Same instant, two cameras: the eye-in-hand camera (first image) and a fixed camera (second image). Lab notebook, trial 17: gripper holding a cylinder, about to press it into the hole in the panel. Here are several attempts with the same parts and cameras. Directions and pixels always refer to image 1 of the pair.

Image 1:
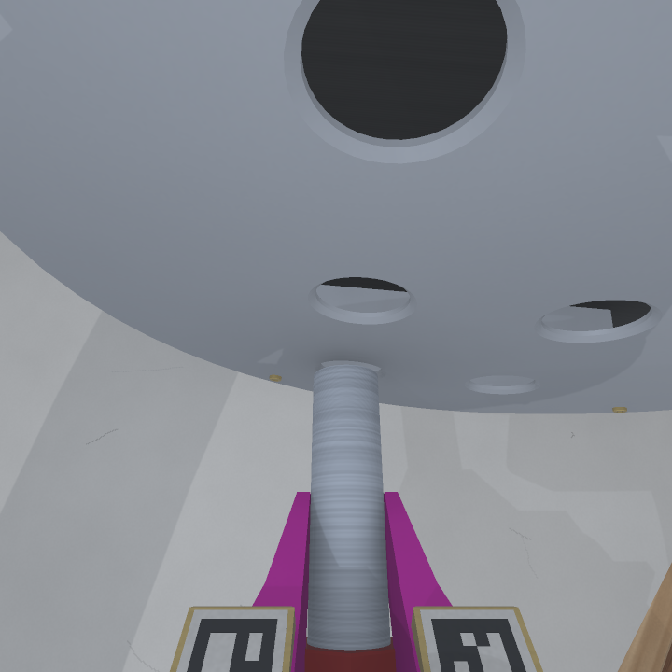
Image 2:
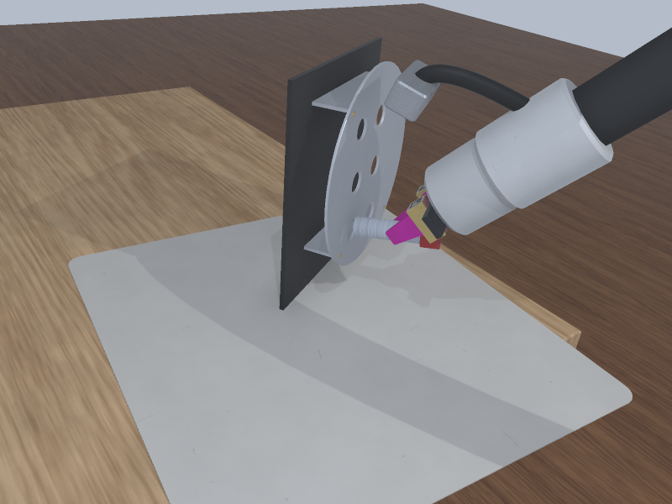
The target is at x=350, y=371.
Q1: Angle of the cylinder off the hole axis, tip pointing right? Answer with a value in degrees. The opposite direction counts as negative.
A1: -5
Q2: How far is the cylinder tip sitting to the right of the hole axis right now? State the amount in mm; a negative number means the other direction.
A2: -1.3
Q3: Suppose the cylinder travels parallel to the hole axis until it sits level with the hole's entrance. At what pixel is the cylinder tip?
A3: x=346, y=364

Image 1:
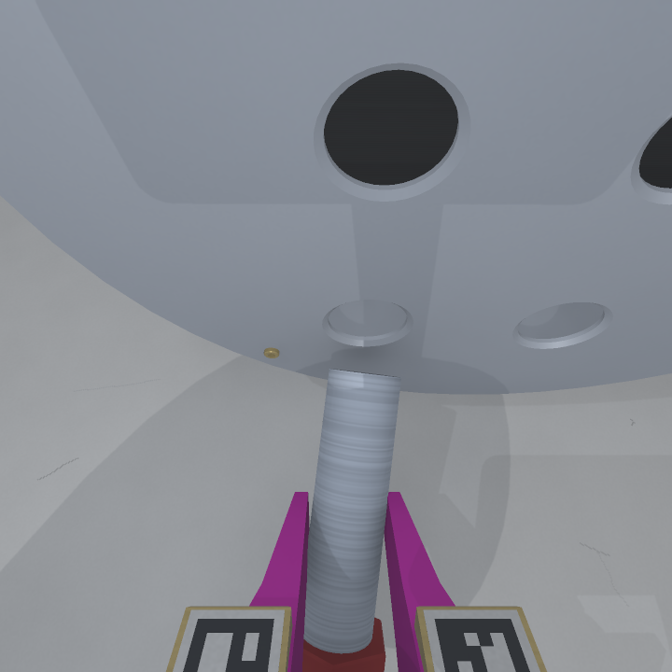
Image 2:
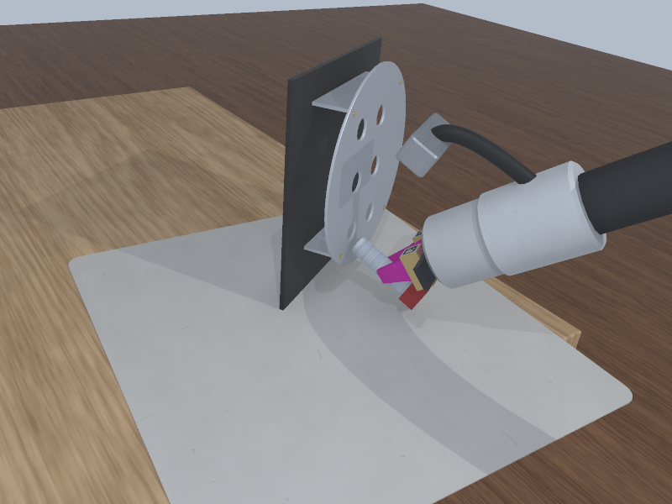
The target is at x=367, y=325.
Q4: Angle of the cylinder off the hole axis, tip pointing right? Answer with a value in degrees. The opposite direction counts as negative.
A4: +8
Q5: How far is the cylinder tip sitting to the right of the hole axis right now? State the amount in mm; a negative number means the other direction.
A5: -0.9
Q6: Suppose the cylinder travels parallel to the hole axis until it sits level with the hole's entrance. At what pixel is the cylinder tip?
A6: x=364, y=348

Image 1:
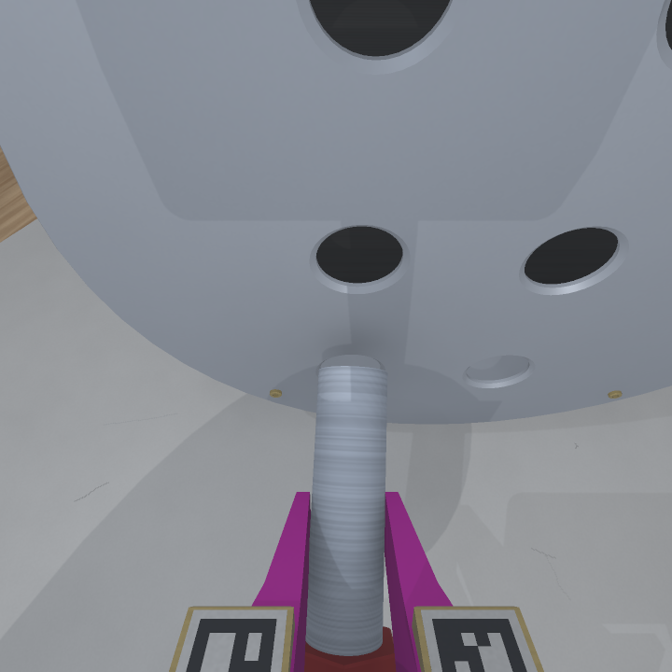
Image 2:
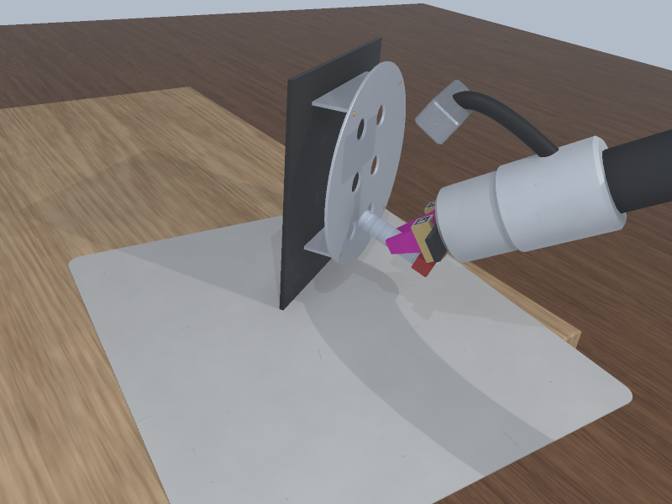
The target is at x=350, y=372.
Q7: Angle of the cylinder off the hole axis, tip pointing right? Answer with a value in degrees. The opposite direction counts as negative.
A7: +4
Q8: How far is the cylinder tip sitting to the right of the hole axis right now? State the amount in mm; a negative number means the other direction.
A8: +0.7
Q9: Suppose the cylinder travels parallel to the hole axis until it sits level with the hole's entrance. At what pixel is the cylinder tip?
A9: x=352, y=344
